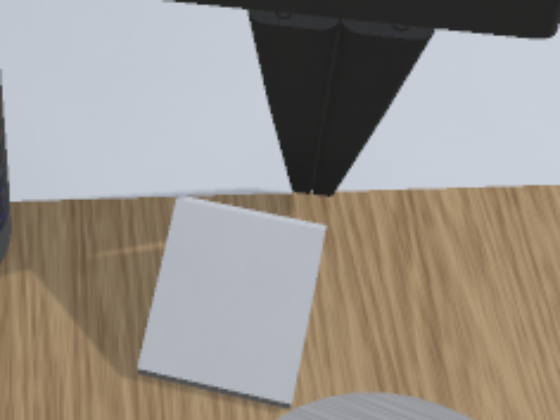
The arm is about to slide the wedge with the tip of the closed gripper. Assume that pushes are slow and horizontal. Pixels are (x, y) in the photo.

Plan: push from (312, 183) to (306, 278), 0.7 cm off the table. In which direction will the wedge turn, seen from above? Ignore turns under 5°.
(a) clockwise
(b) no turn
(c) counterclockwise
a
